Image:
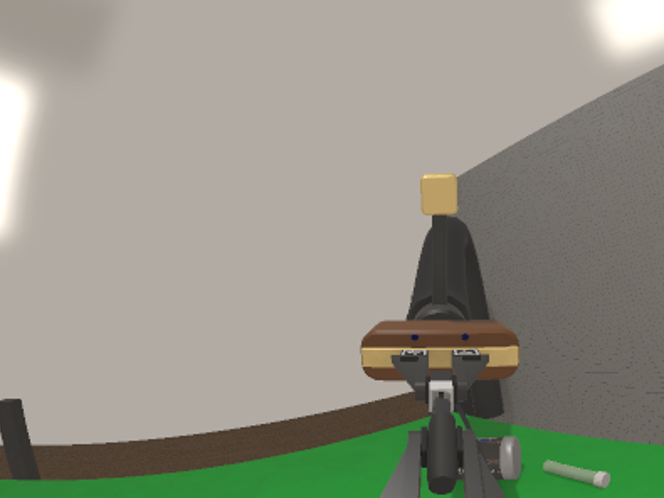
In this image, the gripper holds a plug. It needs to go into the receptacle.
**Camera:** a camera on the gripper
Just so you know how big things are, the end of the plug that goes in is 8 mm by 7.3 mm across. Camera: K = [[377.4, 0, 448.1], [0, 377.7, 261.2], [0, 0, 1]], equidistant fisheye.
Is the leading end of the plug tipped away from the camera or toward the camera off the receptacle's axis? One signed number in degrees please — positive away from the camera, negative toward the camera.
-21
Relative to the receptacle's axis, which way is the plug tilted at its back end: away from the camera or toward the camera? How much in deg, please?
Away, 21°
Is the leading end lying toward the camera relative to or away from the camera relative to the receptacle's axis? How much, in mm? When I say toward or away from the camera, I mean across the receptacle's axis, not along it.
0.0 mm
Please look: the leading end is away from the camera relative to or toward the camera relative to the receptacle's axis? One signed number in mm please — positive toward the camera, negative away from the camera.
0.0
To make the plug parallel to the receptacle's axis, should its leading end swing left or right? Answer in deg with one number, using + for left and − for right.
+1
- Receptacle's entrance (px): (441, 400)
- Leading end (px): (441, 404)
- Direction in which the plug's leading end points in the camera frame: [-0.02, -0.35, 0.94]
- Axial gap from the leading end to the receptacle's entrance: 5.3 mm
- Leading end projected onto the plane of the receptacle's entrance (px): (441, 400)
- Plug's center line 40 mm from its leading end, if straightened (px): (442, 443)
